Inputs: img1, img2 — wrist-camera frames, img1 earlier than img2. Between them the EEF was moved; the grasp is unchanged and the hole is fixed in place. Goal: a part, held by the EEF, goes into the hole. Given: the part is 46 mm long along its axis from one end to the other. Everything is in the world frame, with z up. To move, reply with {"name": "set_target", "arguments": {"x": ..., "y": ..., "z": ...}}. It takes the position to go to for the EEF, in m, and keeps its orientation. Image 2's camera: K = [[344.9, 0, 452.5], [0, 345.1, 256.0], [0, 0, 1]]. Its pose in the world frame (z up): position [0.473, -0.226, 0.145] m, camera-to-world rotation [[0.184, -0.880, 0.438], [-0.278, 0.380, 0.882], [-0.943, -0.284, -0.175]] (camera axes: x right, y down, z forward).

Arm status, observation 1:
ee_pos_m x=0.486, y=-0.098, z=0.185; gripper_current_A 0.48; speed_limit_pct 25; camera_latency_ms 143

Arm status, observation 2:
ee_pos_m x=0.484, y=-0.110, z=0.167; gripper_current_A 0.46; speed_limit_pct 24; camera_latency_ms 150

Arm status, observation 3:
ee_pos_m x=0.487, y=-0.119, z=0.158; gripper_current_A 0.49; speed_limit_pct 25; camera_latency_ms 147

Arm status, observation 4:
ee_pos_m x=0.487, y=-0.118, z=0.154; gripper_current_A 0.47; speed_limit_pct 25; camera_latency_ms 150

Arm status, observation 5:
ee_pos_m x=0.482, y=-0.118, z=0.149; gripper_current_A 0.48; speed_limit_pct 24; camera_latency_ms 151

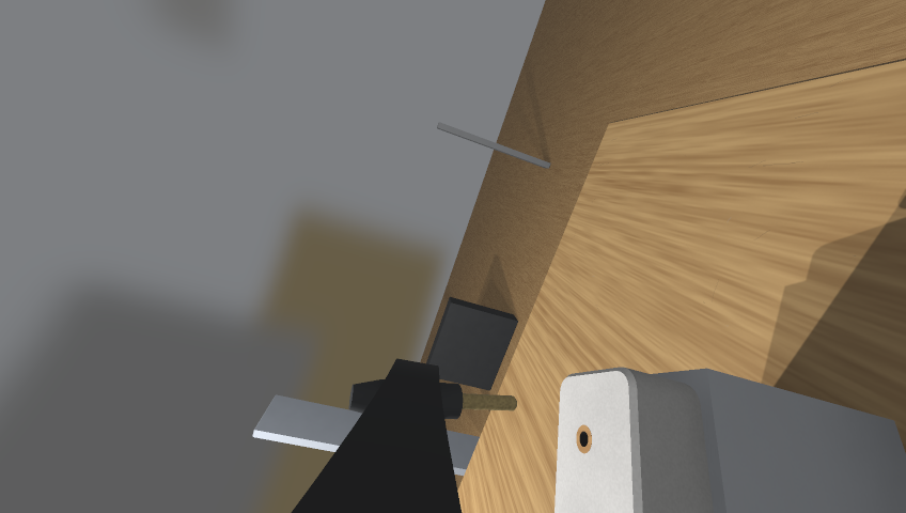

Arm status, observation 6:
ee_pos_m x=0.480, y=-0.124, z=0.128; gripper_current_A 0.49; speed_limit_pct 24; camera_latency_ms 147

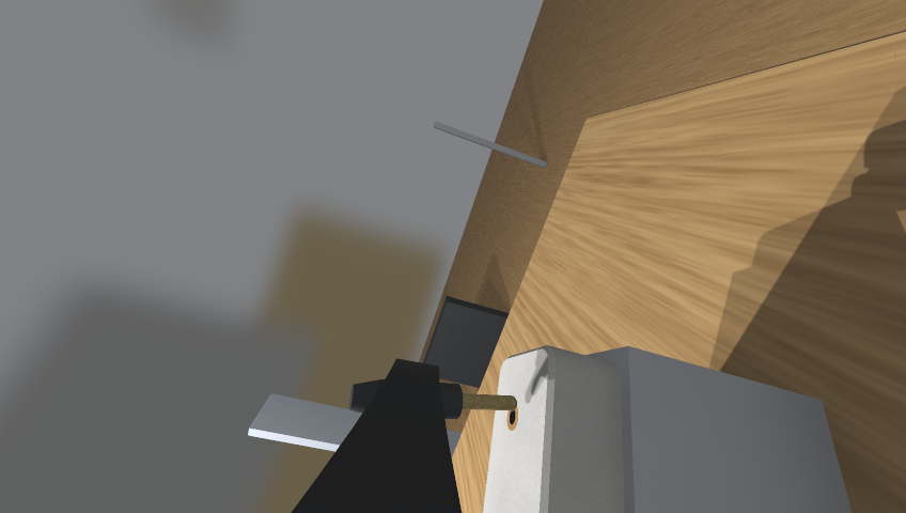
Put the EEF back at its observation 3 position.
{"name": "set_target", "arguments": {"x": 0.487, "y": -0.119, "z": 0.158}}

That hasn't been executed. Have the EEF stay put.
{"name": "set_target", "arguments": {"x": 0.480, "y": -0.124, "z": 0.128}}
